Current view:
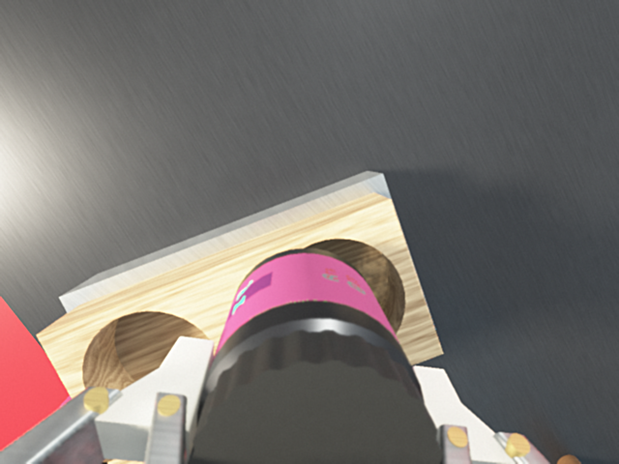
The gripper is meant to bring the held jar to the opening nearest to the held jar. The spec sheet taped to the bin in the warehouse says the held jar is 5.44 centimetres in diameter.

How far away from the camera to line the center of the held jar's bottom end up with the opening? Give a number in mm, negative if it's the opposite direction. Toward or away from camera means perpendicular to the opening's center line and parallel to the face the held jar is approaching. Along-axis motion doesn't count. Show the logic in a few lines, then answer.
Leading end at (303, 314), opening at (337, 305)
Gap along the axis ≈ 8.4 mm
Pushed straight in, it lands at (302, 306)
Its miss has a component of 6.6 px toward the camera
Scale that way ≈ 2.32 px/mm
Offset = 6.6 / 2.32 = 2.8 mm
Answer: 2.8

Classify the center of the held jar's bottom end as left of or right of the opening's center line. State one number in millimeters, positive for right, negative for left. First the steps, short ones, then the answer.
Leading end at (303, 314), opening at (337, 305)
Gap along the axis ≈ 8.4 mm
Pushed straight in, it lands at (302, 306)
Its miss has a component of 34.4 px left
Scale that way ≈ 2.46 px/mm
Offset = 34.4 / 2.46 = 14.0 mm
Answer: -14.0

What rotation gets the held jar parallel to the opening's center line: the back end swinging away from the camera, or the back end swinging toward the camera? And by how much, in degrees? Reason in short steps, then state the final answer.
Leading end at (303, 314)
50 mm back along its center line: (311, 401)
If it were straight, that would be at (310, 392)
The difference has a component of 9.1 px away from the camera
At about 3.51 px/mm, that's 9.1 / 3.51 = 2.6 mm
Its back end leans asin(2.6 / 50) = 3° that way, so its leading end points toward the camera
Answer: toward, 3°

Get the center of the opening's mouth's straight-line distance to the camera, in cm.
16.1 cm

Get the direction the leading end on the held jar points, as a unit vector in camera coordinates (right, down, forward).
[-0.06, -0.23, 0.97]
